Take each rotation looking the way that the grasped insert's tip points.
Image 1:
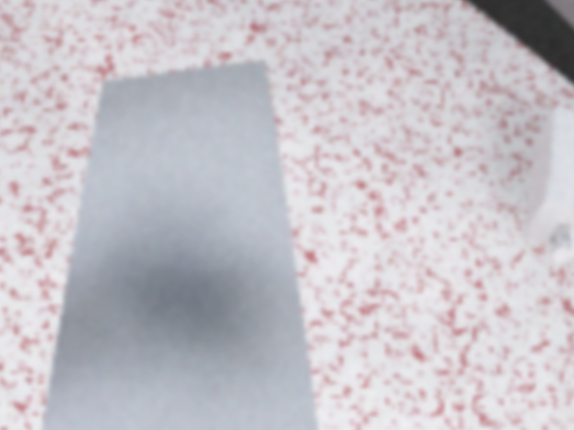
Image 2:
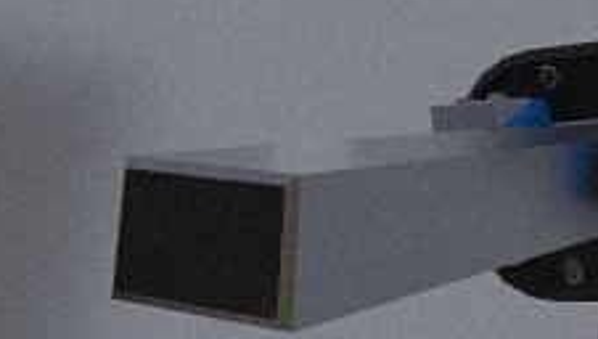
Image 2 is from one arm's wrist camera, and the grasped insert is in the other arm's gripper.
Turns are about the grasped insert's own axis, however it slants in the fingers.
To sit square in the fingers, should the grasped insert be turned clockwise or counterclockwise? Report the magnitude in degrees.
Clockwise, 8°
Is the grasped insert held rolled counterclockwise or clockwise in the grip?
Counterclockwise
